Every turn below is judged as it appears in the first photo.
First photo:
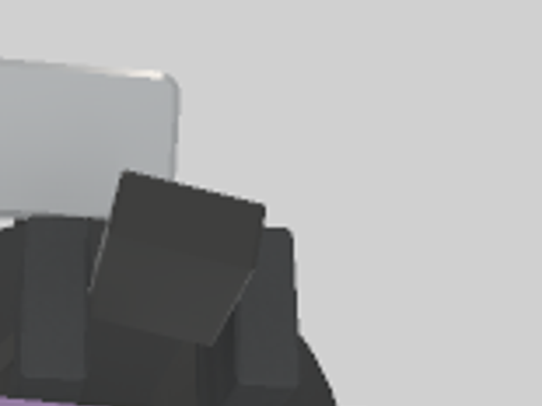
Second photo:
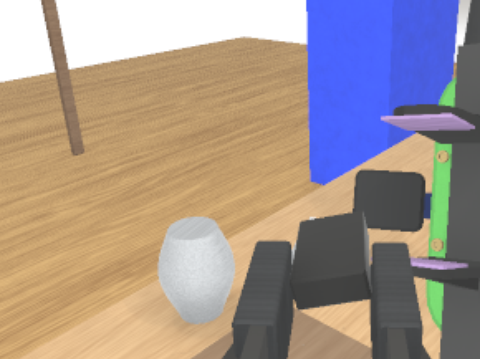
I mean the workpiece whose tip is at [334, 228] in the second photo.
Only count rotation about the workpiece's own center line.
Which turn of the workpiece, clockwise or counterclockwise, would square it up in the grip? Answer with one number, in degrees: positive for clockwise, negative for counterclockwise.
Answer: -12
